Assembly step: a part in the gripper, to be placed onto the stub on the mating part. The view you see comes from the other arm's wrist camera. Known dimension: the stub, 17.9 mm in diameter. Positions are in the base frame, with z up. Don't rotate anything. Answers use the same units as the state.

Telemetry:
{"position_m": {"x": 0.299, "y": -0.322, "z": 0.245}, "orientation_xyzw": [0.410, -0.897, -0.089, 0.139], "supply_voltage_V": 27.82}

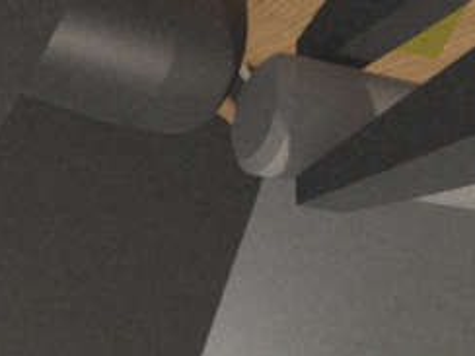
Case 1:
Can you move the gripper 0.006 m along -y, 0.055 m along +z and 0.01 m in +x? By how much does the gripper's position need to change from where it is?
{"x": 0.010, "y": -0.006, "z": 0.055}
